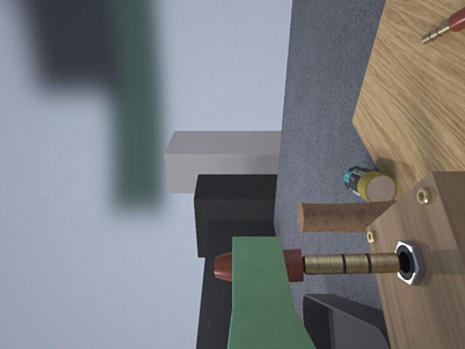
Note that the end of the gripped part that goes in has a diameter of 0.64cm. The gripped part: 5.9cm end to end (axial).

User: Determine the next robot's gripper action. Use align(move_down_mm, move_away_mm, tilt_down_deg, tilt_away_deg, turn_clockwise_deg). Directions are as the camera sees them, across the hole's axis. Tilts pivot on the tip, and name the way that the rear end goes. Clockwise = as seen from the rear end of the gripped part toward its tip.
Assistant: align(0.0, -0.1, -1, -10, 0)
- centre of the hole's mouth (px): [404, 262]
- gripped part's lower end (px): [399, 262]
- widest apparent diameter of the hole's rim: 22 px
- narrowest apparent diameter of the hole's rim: 11 px
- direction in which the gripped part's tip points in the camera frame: [0.98, -0.07, -0.17]
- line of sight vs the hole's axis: 62.3°
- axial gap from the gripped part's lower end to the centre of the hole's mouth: 1.7 mm
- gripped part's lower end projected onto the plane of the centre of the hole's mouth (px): [404, 262]
